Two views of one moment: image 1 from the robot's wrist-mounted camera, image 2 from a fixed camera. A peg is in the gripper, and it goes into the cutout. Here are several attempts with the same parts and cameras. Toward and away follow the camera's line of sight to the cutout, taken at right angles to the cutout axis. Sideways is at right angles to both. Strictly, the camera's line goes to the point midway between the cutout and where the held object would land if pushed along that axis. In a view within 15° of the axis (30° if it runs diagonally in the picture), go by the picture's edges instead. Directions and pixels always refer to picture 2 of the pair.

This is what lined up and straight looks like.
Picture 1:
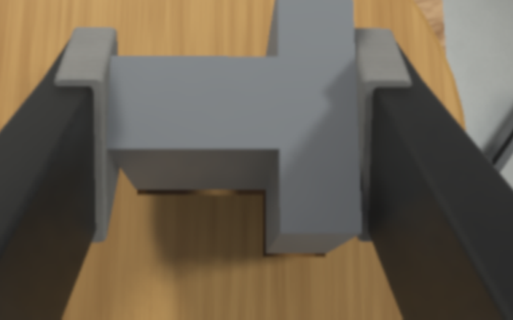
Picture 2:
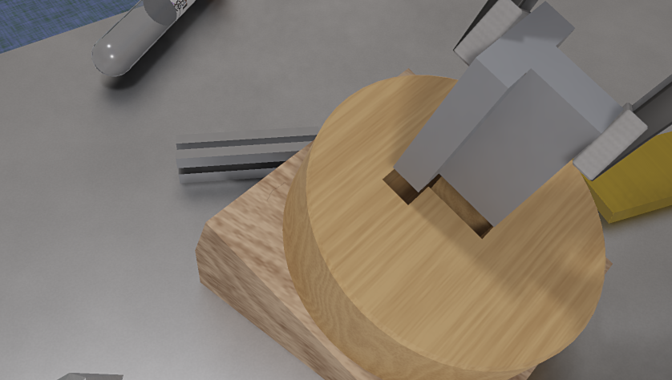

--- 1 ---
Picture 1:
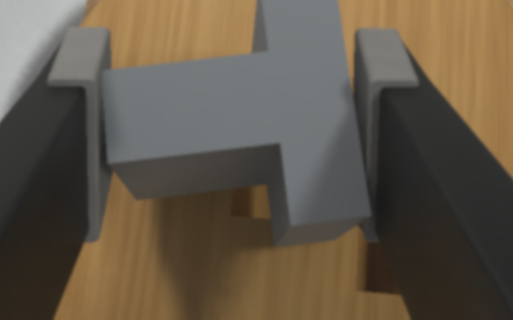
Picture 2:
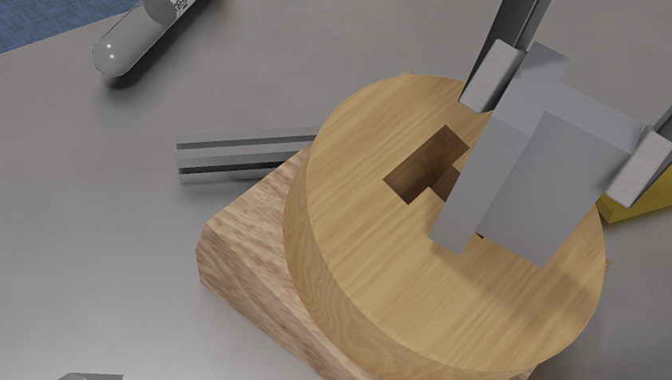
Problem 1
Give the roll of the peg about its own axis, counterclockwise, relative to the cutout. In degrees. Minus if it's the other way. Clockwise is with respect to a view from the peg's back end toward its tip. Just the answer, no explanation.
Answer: 12

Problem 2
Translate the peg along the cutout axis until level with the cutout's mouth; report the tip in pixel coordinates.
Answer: (488, 234)

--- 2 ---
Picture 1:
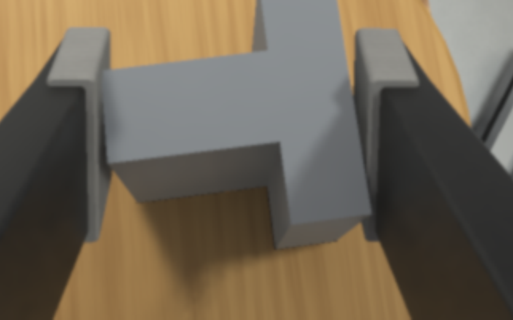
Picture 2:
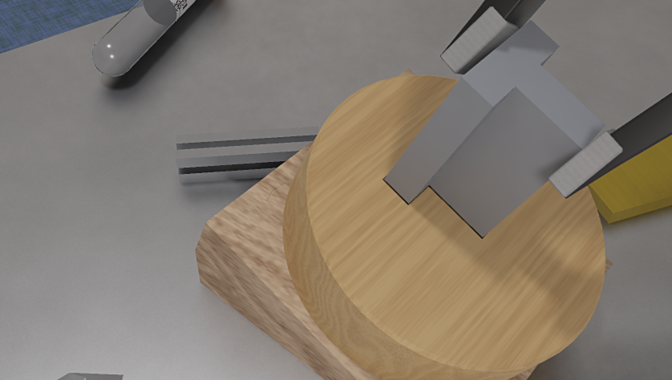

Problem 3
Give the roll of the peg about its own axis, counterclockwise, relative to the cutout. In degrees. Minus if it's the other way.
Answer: 0

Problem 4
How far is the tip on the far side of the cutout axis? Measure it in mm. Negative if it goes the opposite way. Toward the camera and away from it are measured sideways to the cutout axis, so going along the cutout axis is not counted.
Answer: 0

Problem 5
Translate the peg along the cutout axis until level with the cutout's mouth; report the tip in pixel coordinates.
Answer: (454, 188)
